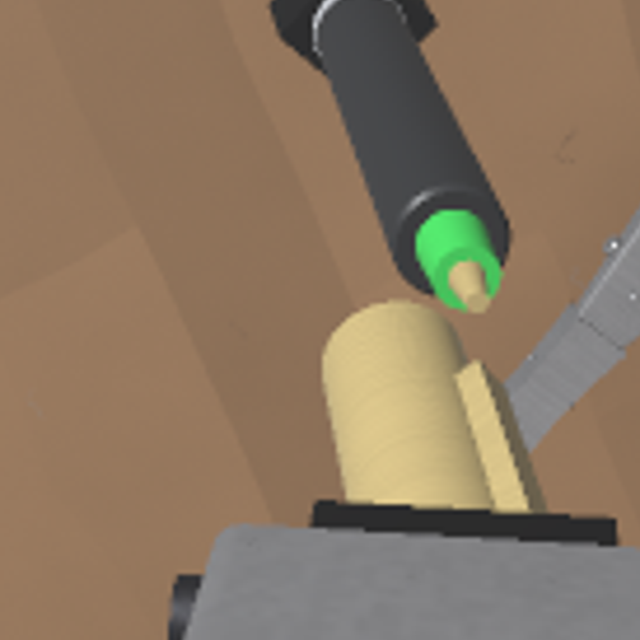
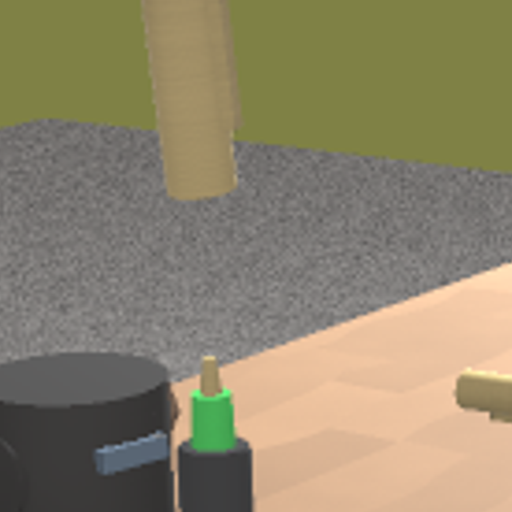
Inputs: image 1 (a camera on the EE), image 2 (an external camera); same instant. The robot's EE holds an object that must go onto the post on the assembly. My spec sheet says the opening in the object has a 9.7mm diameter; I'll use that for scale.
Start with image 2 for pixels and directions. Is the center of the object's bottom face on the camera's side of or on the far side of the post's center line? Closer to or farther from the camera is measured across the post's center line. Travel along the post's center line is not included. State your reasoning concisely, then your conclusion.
Image 2: leading end at (202, 190), post at (209, 358)
Image 1: leading end at (392, 363), post at (477, 302)
Let g be the gap along the axis, d the offset away from image 2's camera, and s the offset to the right in image 2
s ≈ 0.1 mm
In image 2 it looks 31.1 mm out along the axis: 0.96 g + 0.27 d = 31.1
In image 1 it looks 1.9 mm out along the axis: 0.44 g - 0.7 d - 0.57 s = 1.9
Solving: g = 28.2 mm, d = 14.9 mm
Final answer: Far side
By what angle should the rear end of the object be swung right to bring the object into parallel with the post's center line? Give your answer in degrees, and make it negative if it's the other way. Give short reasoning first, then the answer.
Leading end at (202, 190)
30 mm back along its center line: (181, 29)
If it were straight, that would be at (194, 27)
The difference has a component of 13.1 px left
At about 5.5 px/mm, that's 13.1 / 5.5 = 2.4 mm
Its rear end leans asin(2.4 / 30) = 5° that way, so its leading end points right
Final answer: 5
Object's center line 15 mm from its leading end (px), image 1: (416, 452)
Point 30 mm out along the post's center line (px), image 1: (534, 432)
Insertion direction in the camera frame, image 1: [-0.14, -0.45, 0.88]
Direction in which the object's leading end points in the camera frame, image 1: [-0.14, -0.53, 0.84]
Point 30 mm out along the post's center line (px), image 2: (202, 197)
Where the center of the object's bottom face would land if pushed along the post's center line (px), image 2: (209, 337)
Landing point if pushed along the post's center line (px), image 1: (355, 247)
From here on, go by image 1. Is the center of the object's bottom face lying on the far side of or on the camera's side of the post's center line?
Camera's side
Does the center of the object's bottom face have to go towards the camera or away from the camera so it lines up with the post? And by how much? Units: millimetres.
Away, 11.2 mm
